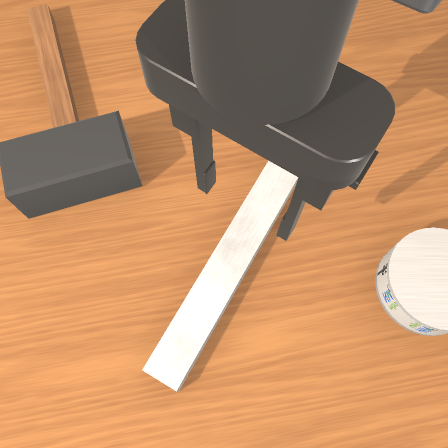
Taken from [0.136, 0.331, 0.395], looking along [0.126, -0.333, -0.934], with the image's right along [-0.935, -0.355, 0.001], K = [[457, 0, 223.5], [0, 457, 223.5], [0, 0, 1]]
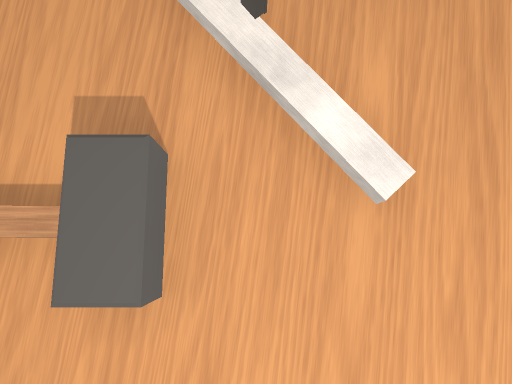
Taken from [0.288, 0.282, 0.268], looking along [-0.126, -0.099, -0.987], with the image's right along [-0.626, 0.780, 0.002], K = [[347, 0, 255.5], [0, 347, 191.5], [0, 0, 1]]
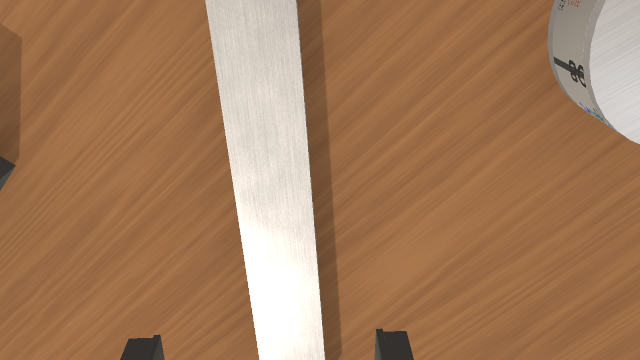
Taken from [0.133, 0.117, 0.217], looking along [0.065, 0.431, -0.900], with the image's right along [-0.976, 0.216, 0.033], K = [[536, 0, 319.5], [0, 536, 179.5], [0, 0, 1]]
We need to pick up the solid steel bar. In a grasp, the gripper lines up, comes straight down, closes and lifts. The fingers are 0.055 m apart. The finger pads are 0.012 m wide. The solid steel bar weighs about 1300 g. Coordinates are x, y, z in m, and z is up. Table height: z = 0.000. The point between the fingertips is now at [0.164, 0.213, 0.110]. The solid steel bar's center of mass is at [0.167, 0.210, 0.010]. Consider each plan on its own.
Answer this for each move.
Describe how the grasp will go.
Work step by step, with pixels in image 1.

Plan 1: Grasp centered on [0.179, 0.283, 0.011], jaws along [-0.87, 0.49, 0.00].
Open fingertips: [174, 295] and [215, 346]
Their height above the table: 0.011 m
Way in: clear.
The fingers overlap it by 0.009 m from their tips.
Width at the pads: 0.037 m
Once gripped, the pads press on it about 20° from head-on.
Weight: about 1300 g
Center of mass: [238, 247], 0.075 m horizontally from the middle of where it's gripped
That's more twist than the pads can resist.
Answer: It swings in the fingers, since they grip too far from its center of mass.

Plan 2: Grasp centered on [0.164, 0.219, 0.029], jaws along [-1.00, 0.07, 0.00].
Open fingertips: [209, 238] and [269, 265]
Their height above the table: 0.029 m
Way in: clear.
Between the pads: nothing. They close 0.009 m short of it.
Answer: The fingers miss it, and close on air.

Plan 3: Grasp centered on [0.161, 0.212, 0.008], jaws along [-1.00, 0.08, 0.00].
Open fingertips: [216, 240] and [272, 265]
Their height above the table: 0.008 m
Way in: clear.
The fingers overlap it by 0.013 m from their tips.
Width at the pads: 0.031 m
Once gripped, the pads press on it head-on.
Weight: about 1300 g
Center of mass: [238, 247], 0.001 m horizontally from the middle of where it's gripped
The pads can hold that.
Answer: It's held firmly, and lifts cleanly.
